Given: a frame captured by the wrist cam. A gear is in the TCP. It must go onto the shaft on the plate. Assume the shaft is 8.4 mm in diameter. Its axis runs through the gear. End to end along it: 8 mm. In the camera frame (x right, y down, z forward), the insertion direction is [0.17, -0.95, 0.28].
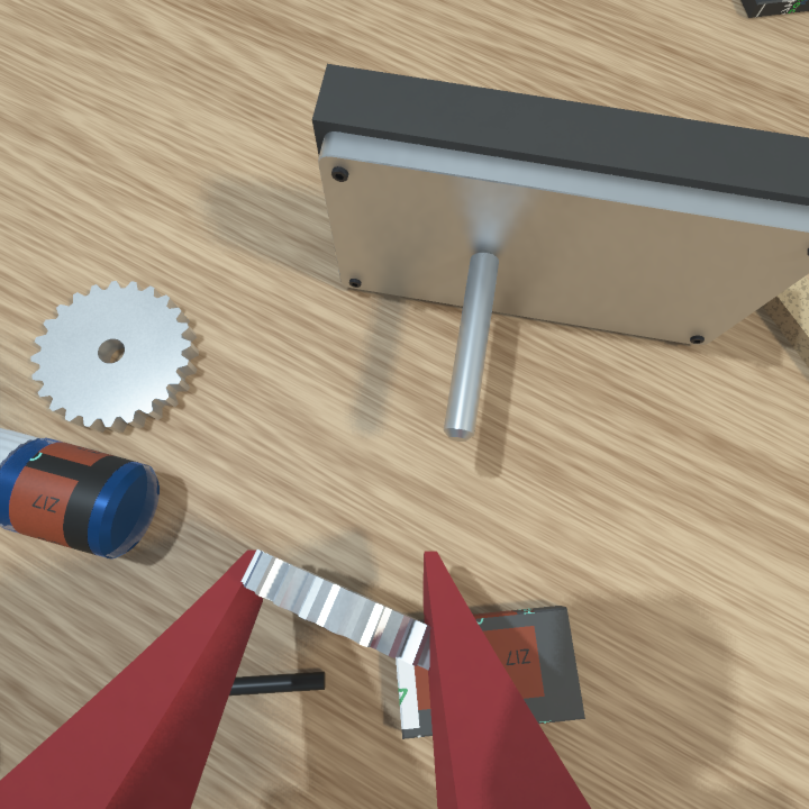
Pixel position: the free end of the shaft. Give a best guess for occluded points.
(457, 439)
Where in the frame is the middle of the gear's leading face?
(353, 591)
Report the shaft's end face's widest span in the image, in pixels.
18 px
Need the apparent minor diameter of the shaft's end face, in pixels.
4 px
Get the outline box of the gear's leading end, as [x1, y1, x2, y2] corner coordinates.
[267, 553, 440, 630]
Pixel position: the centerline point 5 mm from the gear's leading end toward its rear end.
(344, 611)
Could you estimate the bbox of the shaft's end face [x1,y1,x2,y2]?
[449, 436, 466, 441]
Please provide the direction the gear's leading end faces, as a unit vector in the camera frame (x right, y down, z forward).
[0.38, -0.86, 0.32]
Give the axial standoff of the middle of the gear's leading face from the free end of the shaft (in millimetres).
42.4 mm
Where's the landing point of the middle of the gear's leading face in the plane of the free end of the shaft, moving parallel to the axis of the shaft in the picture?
(384, 427)
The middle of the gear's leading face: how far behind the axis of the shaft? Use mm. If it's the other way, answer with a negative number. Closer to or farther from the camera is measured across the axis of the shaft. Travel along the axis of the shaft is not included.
+1.3
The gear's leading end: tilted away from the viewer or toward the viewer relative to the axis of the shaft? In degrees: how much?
Away, 4°
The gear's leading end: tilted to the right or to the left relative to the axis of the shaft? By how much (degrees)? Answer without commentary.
Right, 13°
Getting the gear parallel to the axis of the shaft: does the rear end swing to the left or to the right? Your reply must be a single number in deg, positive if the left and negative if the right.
-13
